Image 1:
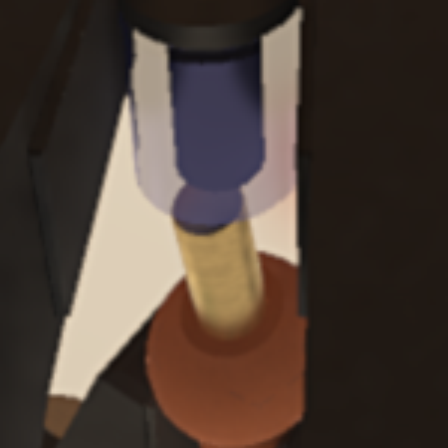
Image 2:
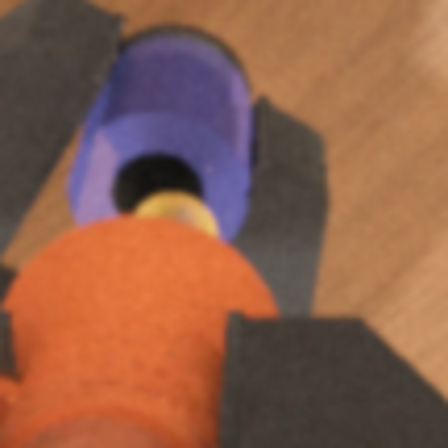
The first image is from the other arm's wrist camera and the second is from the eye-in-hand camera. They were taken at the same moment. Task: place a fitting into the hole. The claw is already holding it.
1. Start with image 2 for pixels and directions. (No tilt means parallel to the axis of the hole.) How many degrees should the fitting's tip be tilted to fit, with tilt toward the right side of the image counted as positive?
-3°

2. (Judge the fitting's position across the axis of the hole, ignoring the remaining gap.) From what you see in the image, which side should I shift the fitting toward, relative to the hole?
The left

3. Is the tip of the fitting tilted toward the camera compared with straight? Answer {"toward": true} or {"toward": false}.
{"toward": false}

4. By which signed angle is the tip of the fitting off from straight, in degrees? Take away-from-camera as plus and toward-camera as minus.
+8°

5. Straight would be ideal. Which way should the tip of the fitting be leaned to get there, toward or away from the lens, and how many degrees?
Toward the lens, 8°
